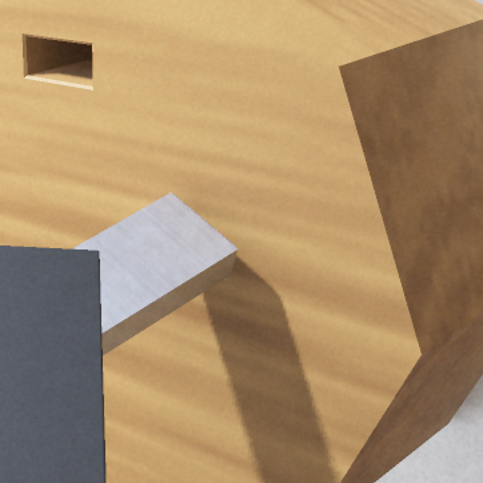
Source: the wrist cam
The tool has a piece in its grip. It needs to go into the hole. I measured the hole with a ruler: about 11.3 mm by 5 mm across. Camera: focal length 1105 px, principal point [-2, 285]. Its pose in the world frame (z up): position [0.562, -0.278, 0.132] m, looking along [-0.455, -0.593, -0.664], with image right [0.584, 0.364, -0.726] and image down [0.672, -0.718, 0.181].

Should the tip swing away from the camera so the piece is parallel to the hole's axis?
yes
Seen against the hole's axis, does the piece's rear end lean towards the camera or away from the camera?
away
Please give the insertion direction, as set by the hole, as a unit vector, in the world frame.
[-0.06, 0.11, -0.99]
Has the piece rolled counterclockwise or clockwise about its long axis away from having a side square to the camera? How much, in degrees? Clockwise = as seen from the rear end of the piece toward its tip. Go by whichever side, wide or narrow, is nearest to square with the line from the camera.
counterclockwise, 30°
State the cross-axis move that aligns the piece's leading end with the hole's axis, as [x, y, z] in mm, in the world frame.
[-29.3, 2.5, 2.0]
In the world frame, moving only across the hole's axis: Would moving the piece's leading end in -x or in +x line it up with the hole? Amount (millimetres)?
-x, 29.3 mm
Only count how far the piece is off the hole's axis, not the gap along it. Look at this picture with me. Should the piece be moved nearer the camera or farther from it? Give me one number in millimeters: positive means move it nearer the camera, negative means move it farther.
-16.1 mm
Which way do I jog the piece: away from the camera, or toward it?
away
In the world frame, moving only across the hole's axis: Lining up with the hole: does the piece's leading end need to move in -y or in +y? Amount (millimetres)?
+y, 2.5 mm
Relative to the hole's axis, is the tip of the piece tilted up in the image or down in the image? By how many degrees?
up, 8°
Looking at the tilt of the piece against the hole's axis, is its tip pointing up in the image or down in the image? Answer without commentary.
up
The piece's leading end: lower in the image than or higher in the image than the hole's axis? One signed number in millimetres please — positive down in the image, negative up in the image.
24.7
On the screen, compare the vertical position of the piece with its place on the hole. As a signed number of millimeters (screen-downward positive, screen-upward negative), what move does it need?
-24.7 mm
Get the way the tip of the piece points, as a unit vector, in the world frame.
[-0.02, 0.37, -0.93]
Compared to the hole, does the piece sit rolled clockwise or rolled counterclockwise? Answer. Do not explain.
clockwise
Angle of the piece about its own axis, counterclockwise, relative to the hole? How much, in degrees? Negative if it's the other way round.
-24
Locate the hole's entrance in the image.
[56, 61]
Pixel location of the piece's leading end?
[203, 231]
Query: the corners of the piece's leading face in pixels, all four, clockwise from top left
[177, 196], [236, 247], [231, 266], [172, 216]
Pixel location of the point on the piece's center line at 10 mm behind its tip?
[138, 270]
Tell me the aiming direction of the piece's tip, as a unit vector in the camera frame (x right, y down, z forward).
[0.79, -0.45, 0.41]
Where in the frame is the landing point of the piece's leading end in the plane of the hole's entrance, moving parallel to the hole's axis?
[215, 226]
